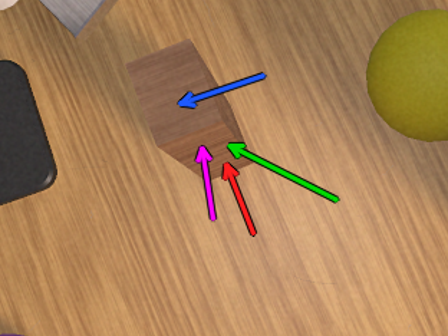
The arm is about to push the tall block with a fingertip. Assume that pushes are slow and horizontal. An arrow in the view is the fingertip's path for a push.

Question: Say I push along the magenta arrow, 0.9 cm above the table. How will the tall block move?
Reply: It slides, and turns clockwise by about 30° (seen from above).

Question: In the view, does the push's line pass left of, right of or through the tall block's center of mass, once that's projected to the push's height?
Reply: Left of it

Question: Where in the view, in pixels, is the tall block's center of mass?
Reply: (200, 121)

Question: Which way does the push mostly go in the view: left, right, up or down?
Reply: up

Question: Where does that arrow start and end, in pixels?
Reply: From (213, 218) to (202, 148)
